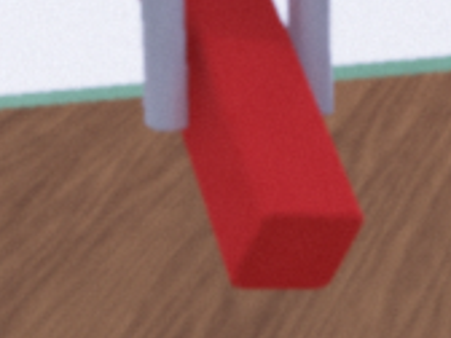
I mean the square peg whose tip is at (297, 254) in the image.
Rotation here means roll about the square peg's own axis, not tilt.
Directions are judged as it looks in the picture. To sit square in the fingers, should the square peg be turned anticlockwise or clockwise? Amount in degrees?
Anticlockwise, 9 degrees
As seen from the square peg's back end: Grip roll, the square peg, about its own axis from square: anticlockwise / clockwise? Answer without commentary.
Anticlockwise
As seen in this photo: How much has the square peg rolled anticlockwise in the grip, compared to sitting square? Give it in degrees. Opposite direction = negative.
-9
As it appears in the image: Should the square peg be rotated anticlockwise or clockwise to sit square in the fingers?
Anticlockwise
